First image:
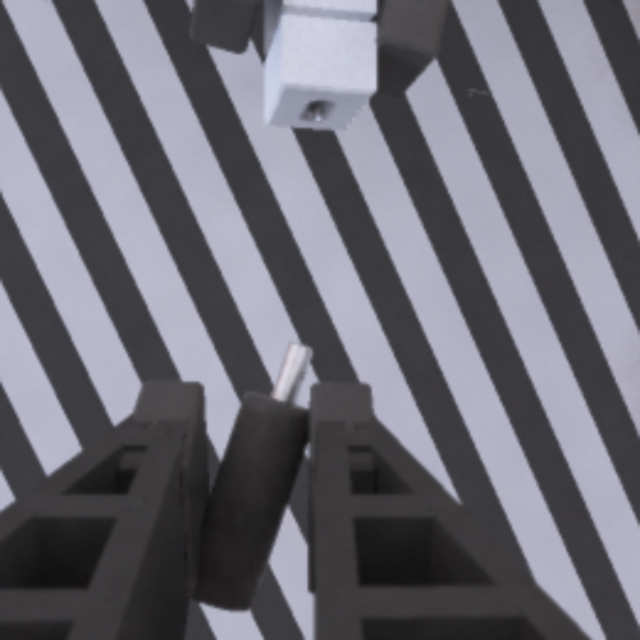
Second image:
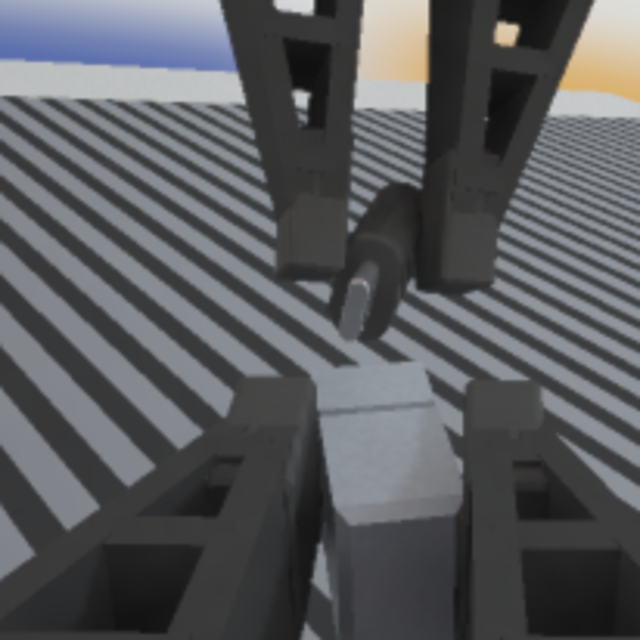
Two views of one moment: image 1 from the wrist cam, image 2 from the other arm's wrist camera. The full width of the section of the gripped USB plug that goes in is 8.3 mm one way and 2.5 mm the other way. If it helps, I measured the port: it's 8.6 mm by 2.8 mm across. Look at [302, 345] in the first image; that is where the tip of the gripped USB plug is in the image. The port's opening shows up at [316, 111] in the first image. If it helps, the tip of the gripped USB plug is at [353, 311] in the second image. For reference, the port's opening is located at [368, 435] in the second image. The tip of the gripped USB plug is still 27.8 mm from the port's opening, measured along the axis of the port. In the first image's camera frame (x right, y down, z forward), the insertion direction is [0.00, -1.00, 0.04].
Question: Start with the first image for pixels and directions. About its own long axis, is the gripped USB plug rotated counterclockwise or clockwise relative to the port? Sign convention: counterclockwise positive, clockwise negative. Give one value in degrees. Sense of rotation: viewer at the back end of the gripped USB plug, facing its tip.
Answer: 14
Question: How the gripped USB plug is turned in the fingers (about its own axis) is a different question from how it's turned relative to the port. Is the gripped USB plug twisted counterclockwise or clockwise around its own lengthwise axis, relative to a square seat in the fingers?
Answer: counterclockwise
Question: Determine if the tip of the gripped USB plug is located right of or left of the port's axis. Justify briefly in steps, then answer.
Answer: Tip at [302, 345], port at [316, 111]
Gap along the axis ≈ 27.8 mm
Pushed straight in, it lands at [303, 110]
Its miss has a component of 13.8 px left
Scale that way ≈ 8.48 px/mm
Offset = 13.8 / 8.48 = 1.6 mm
Answer: left
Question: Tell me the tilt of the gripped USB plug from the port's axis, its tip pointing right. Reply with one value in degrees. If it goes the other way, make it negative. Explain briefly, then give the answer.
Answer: Tip at [302, 345]
20 mm back along its center line: [246, 509]
If it were straight, that would be at [301, 517]
The difference has a component of 54.4 px left
At about 8.67 px/mm, that's 54.4 / 8.67 = 6.3 mm
Its back end leans asin(6.3 / 20) = 18° that way, so its tip points right
Answer: 18
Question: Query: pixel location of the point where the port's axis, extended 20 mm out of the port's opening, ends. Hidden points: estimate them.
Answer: [316, 279]
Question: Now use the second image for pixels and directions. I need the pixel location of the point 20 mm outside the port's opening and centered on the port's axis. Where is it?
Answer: [346, 342]
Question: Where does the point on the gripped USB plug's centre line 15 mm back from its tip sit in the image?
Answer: [377, 267]
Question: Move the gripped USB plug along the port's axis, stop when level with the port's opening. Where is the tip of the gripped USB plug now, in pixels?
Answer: [384, 434]
